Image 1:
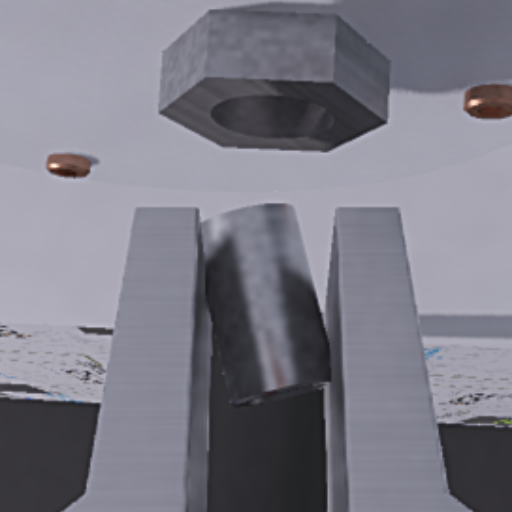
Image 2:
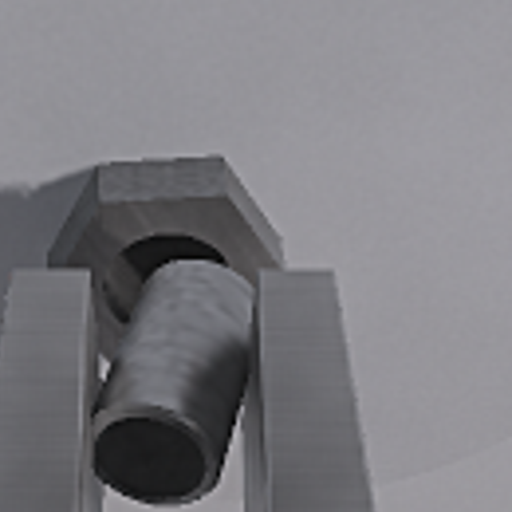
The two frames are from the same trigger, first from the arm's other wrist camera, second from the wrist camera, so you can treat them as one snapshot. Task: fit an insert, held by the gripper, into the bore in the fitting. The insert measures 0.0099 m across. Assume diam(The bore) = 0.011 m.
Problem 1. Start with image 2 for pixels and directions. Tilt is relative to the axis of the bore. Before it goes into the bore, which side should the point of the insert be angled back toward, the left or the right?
It should be angled back toward the left.

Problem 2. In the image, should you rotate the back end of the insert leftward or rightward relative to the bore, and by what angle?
Rightward, 16.7°

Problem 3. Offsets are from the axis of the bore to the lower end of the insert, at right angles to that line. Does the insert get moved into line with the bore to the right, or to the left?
left

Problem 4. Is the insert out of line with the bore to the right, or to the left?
right

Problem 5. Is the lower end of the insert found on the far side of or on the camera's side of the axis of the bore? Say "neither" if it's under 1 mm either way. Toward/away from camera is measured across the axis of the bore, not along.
camera's side

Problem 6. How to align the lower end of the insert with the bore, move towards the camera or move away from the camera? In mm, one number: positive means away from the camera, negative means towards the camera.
4.0
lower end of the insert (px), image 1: (243, 221)
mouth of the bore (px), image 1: (272, 118)
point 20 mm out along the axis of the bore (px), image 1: (258, 341)
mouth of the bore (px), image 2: (167, 286)
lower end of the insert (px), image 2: (201, 311)
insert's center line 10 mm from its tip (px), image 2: (171, 397)
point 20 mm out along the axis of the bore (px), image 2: (183, 456)
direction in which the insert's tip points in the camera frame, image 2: [0.23, -0.67, 0.71]
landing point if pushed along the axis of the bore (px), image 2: (194, 245)
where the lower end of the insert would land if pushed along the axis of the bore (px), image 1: (248, 132)
